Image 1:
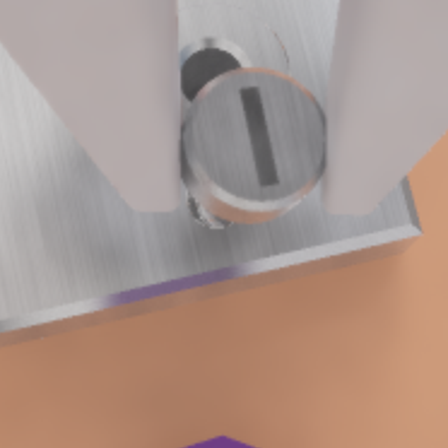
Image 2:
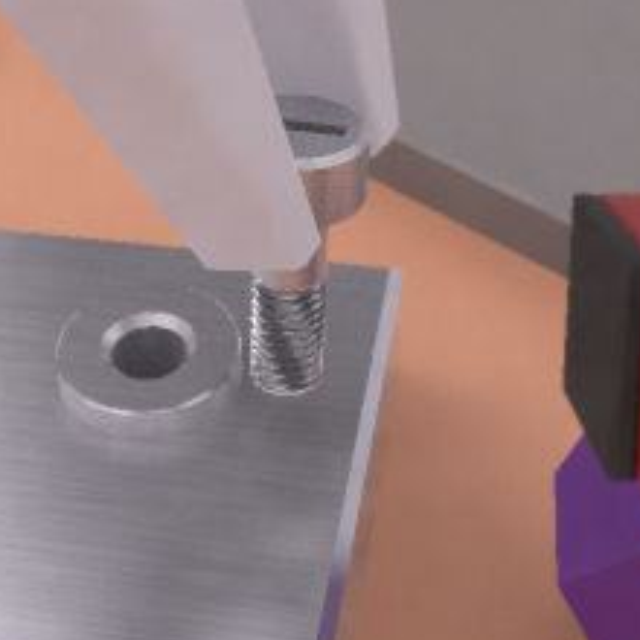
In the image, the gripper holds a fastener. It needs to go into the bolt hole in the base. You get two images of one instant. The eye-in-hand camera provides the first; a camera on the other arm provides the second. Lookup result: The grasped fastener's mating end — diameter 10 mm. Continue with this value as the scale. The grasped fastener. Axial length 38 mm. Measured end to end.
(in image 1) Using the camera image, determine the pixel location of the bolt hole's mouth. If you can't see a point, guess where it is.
[211, 75]
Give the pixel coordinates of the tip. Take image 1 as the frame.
[215, 198]
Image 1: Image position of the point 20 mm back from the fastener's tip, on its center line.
[235, 169]
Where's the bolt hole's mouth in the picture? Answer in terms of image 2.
[148, 345]
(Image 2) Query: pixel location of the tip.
[286, 375]
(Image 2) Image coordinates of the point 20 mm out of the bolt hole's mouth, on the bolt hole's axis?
[136, 236]
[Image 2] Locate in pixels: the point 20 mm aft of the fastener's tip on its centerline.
[290, 251]
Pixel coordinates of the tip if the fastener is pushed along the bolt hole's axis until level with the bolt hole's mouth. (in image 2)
[286, 382]
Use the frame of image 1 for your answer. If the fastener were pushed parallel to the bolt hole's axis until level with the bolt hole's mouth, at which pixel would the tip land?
[215, 200]
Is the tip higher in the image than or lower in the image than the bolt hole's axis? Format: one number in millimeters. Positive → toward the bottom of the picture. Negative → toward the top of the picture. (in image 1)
20.9
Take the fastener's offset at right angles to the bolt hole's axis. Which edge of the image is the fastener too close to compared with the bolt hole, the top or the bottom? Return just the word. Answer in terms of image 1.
bottom
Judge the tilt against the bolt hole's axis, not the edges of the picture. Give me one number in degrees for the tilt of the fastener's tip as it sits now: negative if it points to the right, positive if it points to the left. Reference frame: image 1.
+8.5°
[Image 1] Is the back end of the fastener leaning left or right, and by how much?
Right, 8.5°
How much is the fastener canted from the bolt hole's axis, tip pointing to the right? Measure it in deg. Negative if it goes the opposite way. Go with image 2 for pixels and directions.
-3.8
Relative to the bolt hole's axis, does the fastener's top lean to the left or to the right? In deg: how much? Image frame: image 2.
3.8 deg right
